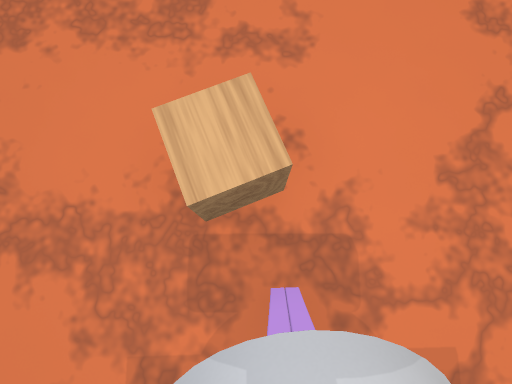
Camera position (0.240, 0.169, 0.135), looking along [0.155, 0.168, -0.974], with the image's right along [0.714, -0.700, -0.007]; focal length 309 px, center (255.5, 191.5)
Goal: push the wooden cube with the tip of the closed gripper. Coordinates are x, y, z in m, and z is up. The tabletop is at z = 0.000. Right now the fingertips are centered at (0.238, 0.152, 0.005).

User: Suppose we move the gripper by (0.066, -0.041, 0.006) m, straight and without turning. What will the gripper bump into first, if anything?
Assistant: Nothing
